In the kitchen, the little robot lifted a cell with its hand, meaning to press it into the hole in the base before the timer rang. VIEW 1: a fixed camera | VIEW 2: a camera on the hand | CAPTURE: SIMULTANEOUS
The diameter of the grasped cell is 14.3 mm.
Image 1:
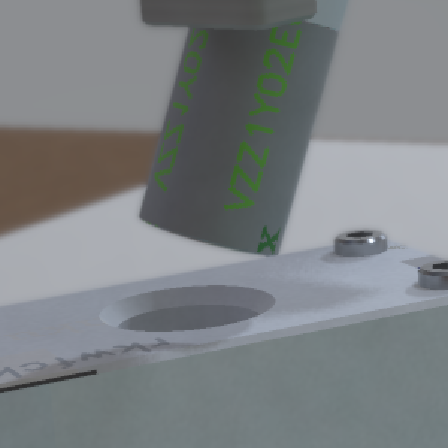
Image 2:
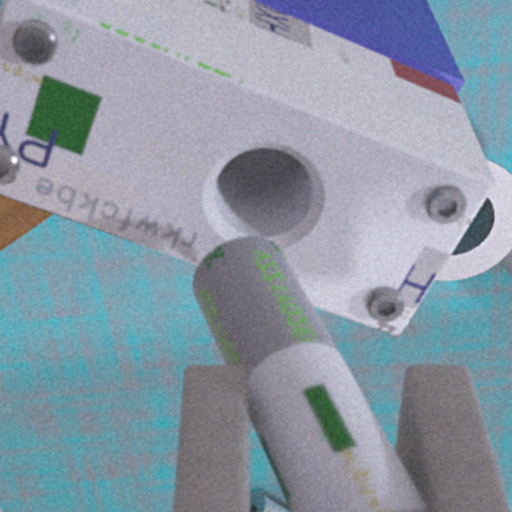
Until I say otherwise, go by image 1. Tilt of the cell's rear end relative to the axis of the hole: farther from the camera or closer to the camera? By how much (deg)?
Farther, 7 degrees
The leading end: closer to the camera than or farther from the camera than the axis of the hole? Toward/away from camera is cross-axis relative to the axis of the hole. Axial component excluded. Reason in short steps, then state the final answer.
Image 1: leading end at (207, 238), hole at (187, 307)
Image 2: leading end at (238, 273), hole at (263, 199)
Let g be the gap along the axis, d the offset away from image 1's camera, and s the offset to the right in image 1
s ≈ 2.7 mm
In image 1 it looks 6.6 mm out along the axis: 0.97 g + 0.24 d = 6.6
In image 2 it looks -4.1 mm across the axis (right is positive): 0.74 d + 0.68 s = -4.1
Solving: g = 8.8 mm, d = -8.0 mm
Answer: Closer
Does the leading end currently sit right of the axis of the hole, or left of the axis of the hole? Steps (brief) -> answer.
Leading end at (207, 238), hole at (187, 307)
Gap along the axis ≈ 8.8 mm
Pushed straight in, it lands at (215, 324)
Its miss has a component of 26.4 px right
Scale that way ≈ 9.95 px/mm
Offset = 26.4 / 9.95 = 2.7 mm
Answer: Right
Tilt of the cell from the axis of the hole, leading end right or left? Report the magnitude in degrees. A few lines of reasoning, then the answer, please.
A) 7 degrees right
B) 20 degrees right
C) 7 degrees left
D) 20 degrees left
Leading end at (207, 238)
10 mm back along its center line: (234, 139)
If it were straight, that would be at (199, 137)
The difference has a component of 35.3 px right
At about 10.32 px/mm, that's 35.3 / 10.32 = 3.4 mm
Its rear end leans asin(3.4 / 10) = 20° that way, so its leading end points left
Answer: D
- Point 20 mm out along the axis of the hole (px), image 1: (170, 114)
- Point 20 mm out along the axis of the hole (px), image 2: (266, 270)
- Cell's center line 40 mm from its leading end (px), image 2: (344, 484)
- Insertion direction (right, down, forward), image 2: [0.00, -0.61, 0.80]
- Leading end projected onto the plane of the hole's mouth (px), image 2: (238, 243)
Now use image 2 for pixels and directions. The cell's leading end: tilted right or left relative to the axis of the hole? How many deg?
Left, 19 degrees
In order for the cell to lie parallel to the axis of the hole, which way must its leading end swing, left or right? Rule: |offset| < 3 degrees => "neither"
Right
